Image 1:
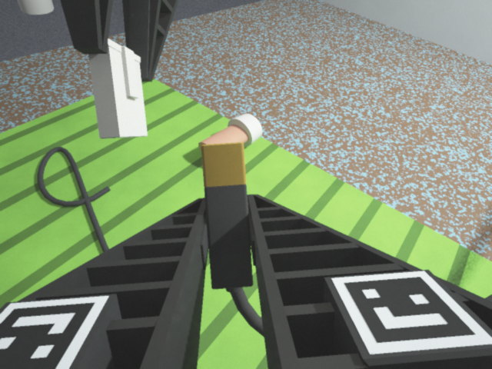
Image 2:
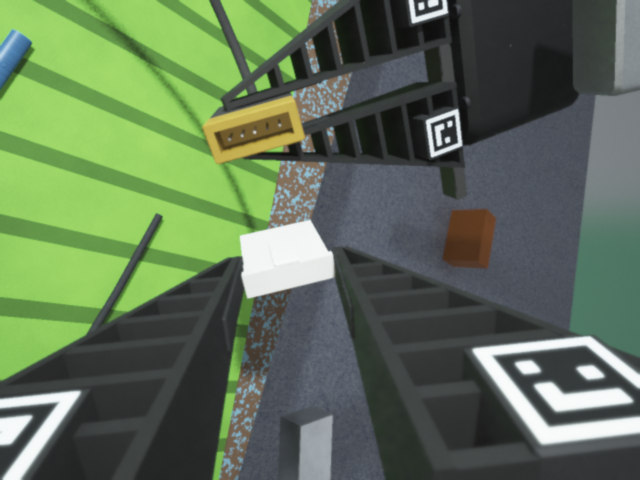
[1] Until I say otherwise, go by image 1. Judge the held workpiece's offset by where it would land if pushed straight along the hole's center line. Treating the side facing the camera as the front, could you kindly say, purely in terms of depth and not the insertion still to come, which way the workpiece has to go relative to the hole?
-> Toward the front

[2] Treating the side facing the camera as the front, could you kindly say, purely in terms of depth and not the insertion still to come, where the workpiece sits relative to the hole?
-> Behind it

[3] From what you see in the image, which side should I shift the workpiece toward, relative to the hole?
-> The right

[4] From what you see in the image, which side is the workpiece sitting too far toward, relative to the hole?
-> The left

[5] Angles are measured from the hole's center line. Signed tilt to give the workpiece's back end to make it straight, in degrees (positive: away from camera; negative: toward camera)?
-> +6.1°

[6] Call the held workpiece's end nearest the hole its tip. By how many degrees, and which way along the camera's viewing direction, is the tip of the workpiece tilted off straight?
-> 6.1° away from the camera
